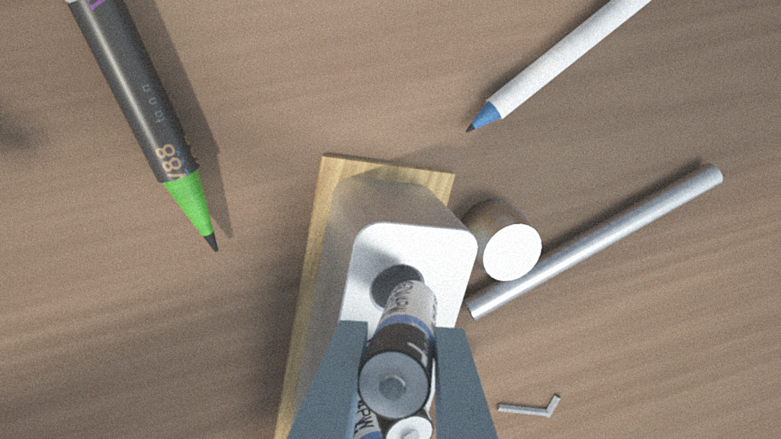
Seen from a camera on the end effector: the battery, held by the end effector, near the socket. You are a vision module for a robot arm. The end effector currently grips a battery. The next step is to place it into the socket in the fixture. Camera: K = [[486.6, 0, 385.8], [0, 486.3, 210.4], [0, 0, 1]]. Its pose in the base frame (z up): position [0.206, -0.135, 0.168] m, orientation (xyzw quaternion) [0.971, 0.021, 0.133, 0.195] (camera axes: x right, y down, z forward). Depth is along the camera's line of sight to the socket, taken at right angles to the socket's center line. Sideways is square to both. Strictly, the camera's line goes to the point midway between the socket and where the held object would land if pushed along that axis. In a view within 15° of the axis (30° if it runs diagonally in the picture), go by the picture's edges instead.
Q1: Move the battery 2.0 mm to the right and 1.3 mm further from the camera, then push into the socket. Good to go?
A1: No. That move goes the wrong way. Swing the battery's tail end 12° to the right and 25° further from the camera, pivoting on its tip. Shift the battery 2.0 mm to the left and 1.3 mm further from the camera. Then push it straight in.
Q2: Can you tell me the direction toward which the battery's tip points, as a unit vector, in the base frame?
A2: [0.39, -0.25, -0.89]
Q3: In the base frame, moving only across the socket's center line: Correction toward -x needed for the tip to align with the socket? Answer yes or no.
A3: yes
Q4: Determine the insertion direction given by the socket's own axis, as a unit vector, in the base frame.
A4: [0.00, 0.00, -1.00]
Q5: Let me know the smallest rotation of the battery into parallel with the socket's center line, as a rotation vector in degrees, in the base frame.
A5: [15, 23, 0]
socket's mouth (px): x=397, y=289
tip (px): x=413, y=304
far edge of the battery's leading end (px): x=422, y=326
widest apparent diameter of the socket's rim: 52 px
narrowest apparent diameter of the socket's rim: 42 px
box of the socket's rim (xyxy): [372, 266, 422, 311]
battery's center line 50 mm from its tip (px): x=393, y=385
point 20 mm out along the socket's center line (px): x=417, y=328
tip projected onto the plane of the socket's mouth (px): x=401, y=283
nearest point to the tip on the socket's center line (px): x=408, y=310
